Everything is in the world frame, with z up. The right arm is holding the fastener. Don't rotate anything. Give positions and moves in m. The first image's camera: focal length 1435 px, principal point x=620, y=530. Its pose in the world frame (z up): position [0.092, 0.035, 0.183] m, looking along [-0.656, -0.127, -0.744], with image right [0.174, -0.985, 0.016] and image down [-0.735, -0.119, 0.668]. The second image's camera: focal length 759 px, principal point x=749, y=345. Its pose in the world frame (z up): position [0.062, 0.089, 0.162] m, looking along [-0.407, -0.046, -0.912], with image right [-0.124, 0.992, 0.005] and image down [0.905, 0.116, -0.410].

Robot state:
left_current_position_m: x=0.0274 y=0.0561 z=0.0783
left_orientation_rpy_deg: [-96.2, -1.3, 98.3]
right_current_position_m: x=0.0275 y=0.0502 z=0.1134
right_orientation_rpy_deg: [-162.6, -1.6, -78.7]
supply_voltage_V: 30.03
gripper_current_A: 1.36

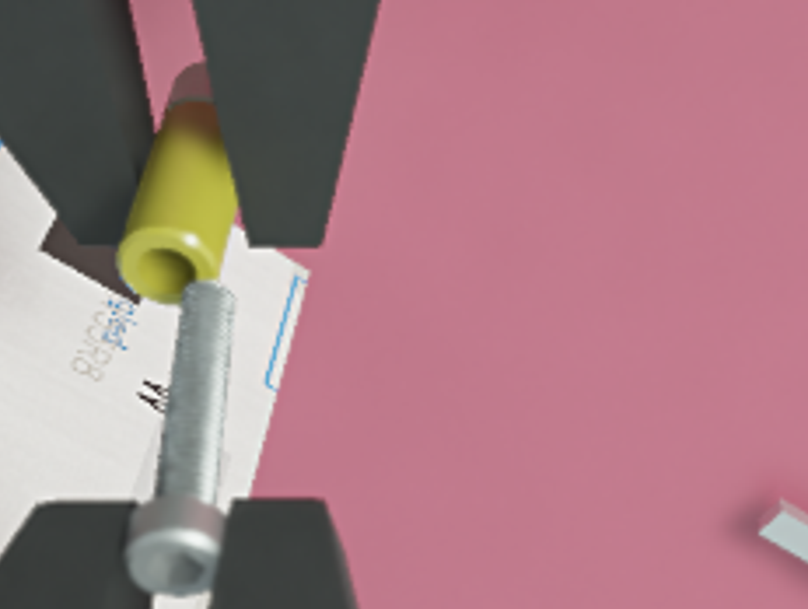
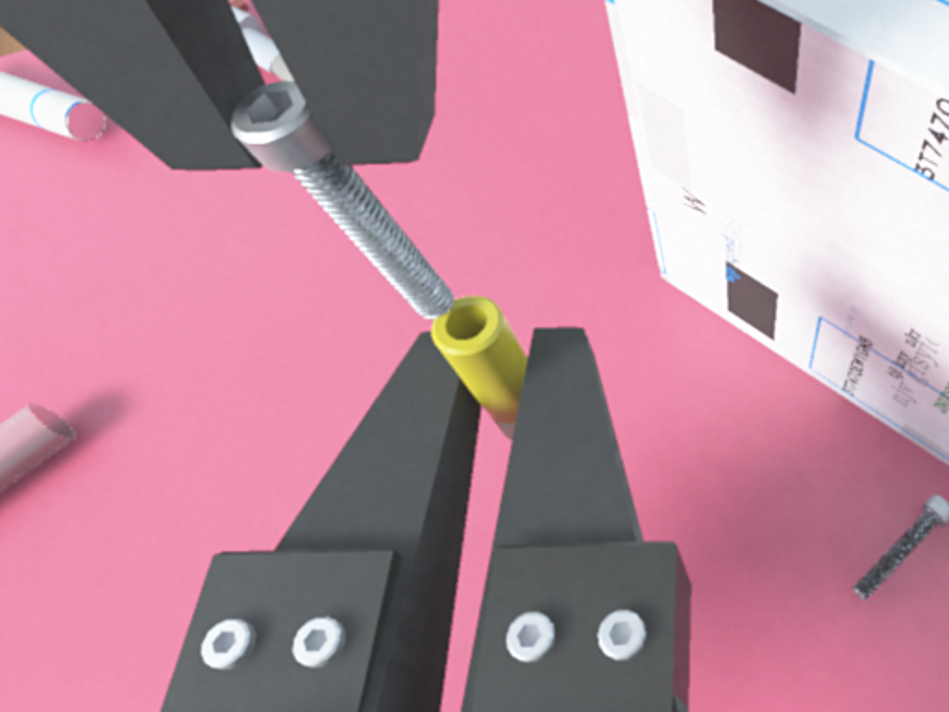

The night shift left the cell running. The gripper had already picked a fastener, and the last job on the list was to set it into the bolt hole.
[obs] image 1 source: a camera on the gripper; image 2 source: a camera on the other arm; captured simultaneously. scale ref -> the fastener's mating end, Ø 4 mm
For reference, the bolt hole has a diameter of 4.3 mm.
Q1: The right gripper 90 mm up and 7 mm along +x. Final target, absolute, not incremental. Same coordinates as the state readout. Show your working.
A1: Now at x=0.0275 y=0.0502 z=0.1134
Move by x=0.0070 y=0.0000 z=0.0900
x: 0.0275 + 0.0070 = 0.0345
y: 0.0502 + 0.0000 = 0.0502
z: 0.1134 + 0.0900 = 0.2034
Final answer: x=0.0345 y=0.0502 z=0.2034
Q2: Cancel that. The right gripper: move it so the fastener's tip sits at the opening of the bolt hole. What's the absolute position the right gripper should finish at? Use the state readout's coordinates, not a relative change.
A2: x=0.0288 y=0.0534 z=0.1124
